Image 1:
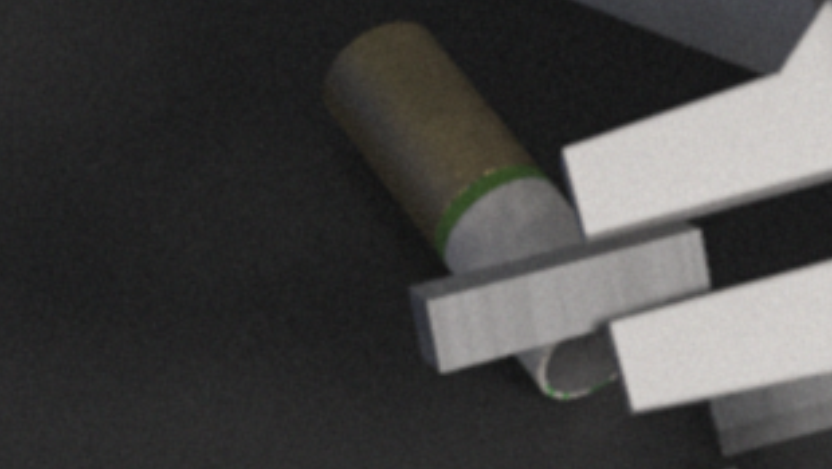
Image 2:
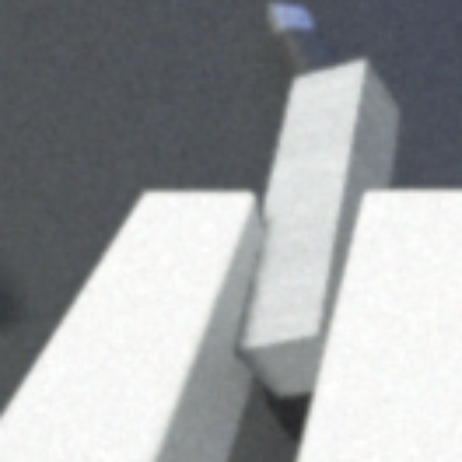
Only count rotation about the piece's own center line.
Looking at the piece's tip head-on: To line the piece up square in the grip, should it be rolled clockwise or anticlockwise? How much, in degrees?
19° anticlockwise
